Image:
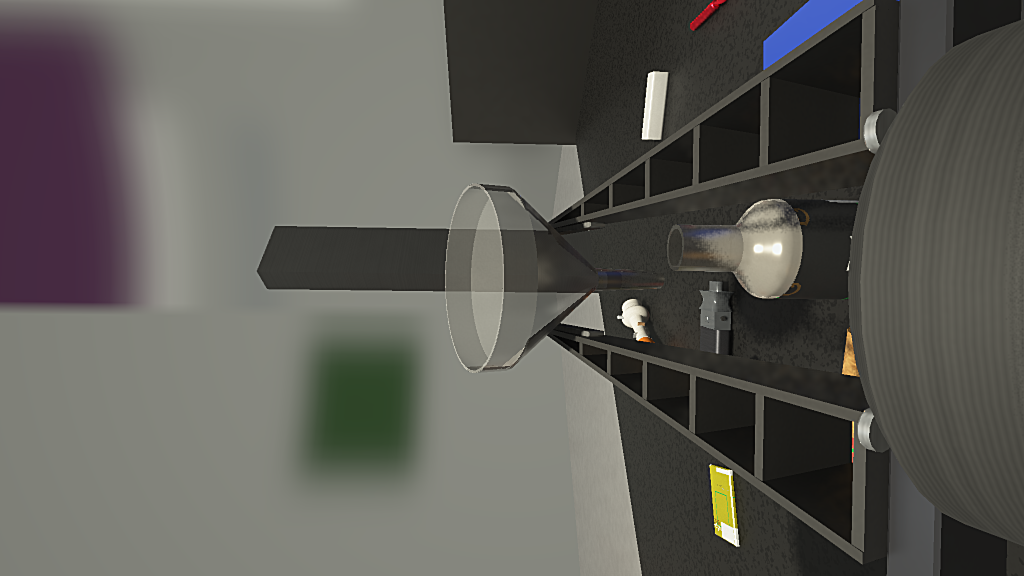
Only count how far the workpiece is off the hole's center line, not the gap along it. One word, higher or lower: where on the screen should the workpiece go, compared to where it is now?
higher
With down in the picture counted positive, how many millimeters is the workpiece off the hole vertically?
12.2 mm
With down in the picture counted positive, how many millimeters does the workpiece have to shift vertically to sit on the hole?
-12.2 mm
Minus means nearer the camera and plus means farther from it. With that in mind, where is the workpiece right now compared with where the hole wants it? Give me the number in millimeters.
+3.8 mm
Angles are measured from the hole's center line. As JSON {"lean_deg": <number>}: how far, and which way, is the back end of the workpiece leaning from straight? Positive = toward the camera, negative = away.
{"lean_deg": 21}
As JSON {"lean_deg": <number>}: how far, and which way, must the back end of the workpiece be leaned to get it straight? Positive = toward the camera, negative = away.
{"lean_deg": -21}
